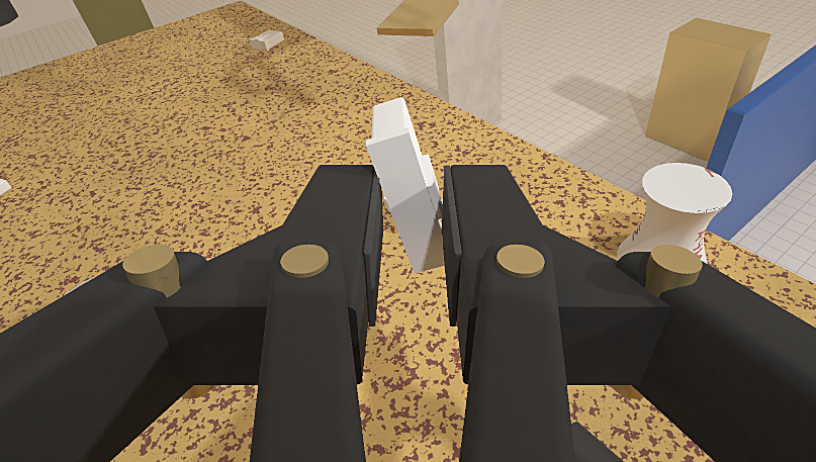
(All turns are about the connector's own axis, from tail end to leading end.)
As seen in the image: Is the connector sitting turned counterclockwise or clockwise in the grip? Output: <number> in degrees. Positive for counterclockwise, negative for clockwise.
16.7

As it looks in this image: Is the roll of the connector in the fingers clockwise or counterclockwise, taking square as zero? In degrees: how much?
counterclockwise, 16.7°

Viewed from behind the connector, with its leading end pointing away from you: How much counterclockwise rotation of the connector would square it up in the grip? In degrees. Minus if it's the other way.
-16.7
